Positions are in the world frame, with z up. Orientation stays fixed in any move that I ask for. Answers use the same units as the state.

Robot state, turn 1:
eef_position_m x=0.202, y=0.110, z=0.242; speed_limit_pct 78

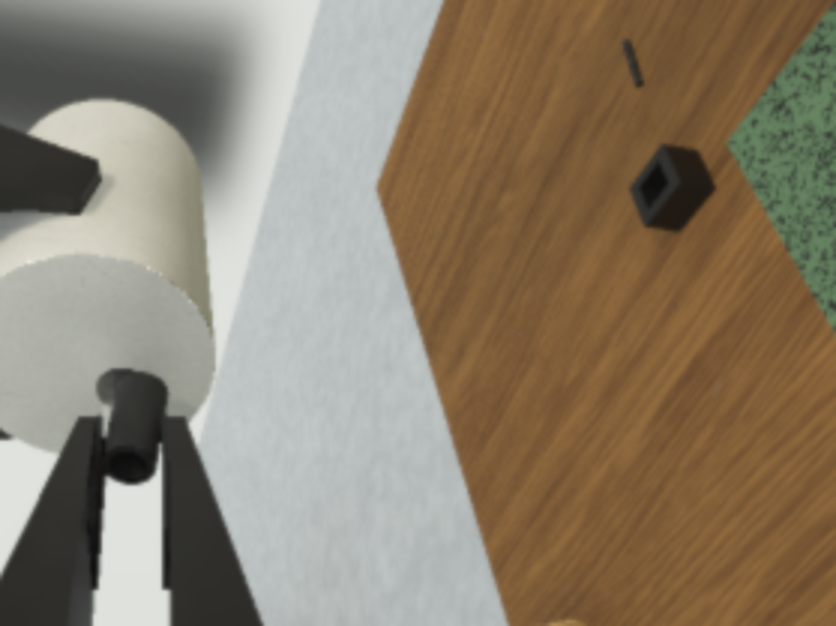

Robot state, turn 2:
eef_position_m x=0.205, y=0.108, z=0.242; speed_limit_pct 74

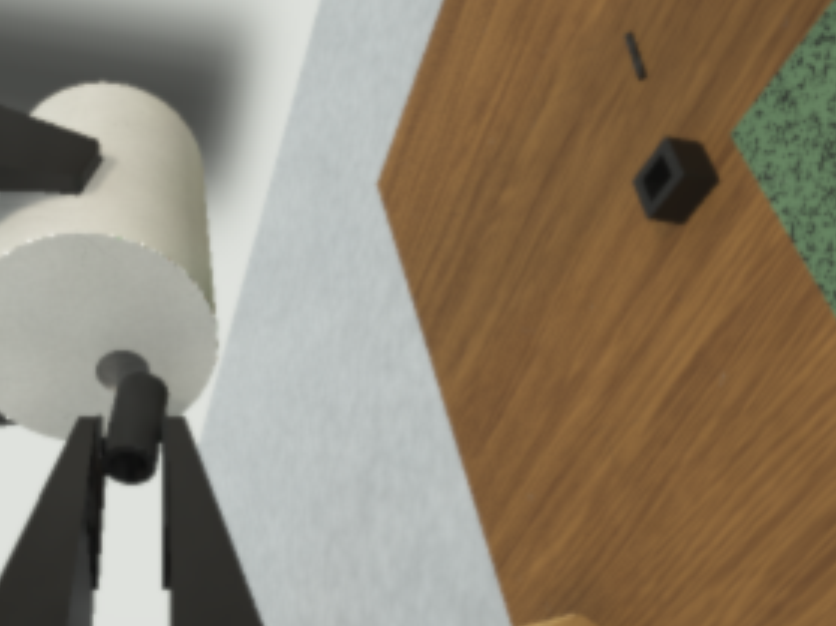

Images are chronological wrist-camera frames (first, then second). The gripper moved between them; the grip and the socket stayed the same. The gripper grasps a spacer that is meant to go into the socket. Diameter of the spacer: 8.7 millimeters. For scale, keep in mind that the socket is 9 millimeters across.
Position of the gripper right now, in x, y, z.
x=0.205, y=0.108, z=0.242

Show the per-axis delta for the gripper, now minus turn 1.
x=0.003, y=-0.002, z=0.000

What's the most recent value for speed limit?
74%
